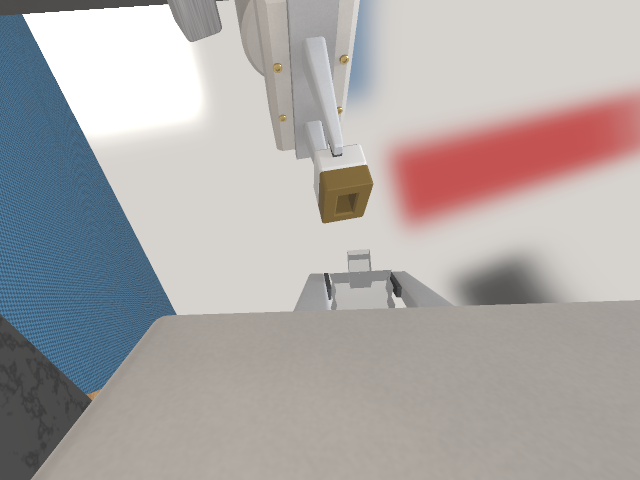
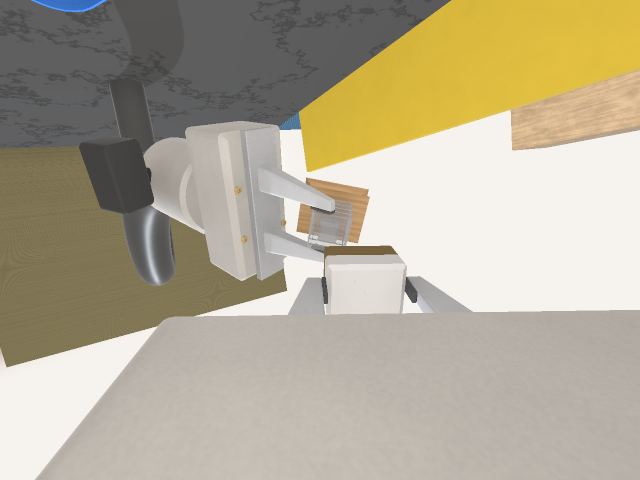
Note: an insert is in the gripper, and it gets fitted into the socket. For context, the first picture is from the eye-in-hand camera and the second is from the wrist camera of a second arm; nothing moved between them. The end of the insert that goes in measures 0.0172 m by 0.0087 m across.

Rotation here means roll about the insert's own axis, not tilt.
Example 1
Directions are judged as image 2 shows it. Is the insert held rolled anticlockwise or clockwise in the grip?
Clockwise
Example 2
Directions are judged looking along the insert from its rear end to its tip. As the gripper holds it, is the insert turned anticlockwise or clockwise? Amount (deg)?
9.7° anticlockwise
